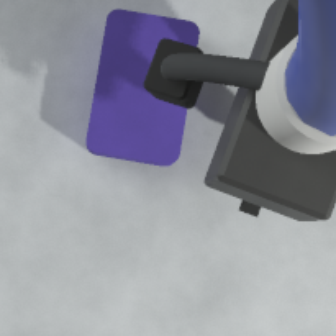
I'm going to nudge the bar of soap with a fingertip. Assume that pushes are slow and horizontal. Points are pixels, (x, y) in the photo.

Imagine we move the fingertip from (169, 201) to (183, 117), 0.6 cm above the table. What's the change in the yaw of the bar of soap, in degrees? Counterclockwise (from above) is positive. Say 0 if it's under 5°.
26
